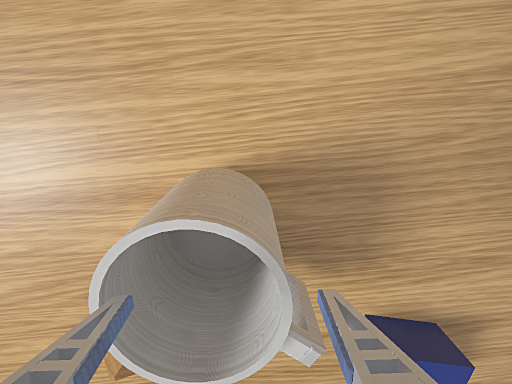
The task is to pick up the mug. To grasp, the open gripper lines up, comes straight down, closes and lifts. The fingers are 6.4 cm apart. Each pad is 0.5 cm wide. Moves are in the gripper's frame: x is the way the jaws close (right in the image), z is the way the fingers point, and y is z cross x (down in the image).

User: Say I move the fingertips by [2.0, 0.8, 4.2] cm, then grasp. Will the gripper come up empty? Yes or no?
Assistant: No

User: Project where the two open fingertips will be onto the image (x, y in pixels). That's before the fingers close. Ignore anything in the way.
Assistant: [210, 256] and [336, 253]

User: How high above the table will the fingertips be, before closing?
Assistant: 4.3 cm

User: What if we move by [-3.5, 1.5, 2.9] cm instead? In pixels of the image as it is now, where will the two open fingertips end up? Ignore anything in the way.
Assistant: [88, 289] and [225, 285]

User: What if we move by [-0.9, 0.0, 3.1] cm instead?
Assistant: [141, 256] and [281, 252]

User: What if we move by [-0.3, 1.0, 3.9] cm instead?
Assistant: [164, 265] and [292, 262]

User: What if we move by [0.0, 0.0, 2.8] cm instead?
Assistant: [160, 258] and [302, 254]

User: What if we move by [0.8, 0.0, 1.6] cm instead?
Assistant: [170, 273] and [327, 269]

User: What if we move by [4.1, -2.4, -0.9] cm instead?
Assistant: [251, 246] and [467, 240]

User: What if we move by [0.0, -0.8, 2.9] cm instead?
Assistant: [158, 241] and [302, 237]
